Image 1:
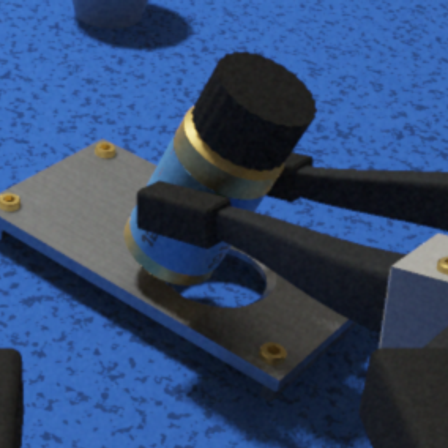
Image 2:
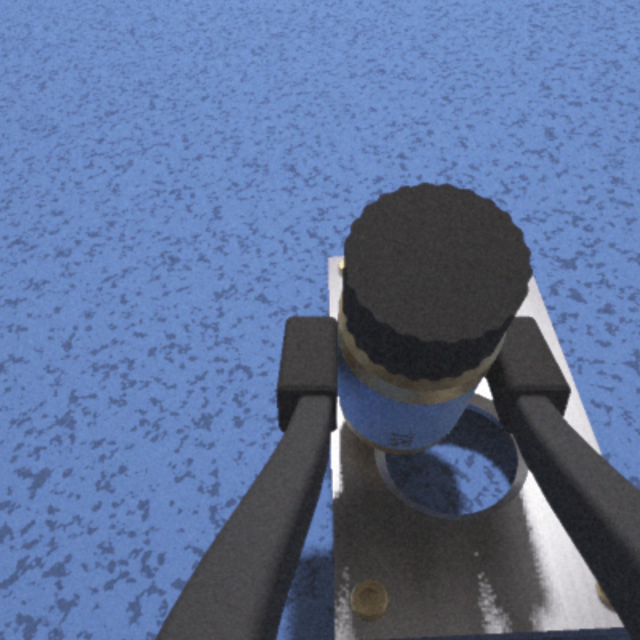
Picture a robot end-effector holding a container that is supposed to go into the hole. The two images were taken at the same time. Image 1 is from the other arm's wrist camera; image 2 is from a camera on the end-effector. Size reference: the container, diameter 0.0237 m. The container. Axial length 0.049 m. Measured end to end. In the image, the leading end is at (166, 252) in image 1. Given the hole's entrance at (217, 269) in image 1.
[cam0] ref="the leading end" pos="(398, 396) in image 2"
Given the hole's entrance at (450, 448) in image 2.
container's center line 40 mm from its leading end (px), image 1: (245, 123)
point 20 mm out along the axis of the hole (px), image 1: (231, 199)
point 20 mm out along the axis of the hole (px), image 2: (457, 381)
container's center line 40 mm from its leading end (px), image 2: (426, 295)
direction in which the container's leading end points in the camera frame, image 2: [0.00, 0.43, 0.90]
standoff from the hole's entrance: 4.6 mm
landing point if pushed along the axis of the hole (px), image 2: (398, 410)
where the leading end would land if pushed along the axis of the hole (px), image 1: (164, 267)

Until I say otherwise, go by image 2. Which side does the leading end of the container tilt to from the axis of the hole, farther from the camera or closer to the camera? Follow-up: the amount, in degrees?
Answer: farther, 17.1°

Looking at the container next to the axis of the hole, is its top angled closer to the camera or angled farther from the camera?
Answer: closer

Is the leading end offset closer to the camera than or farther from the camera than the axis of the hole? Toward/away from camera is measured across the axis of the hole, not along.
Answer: farther

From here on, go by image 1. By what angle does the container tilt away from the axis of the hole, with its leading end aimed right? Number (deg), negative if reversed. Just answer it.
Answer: -17.6

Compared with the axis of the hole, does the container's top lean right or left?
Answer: right

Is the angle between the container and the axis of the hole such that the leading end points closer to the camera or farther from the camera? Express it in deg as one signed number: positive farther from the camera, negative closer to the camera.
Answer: 5.4

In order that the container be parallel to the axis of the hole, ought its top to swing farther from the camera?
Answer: yes
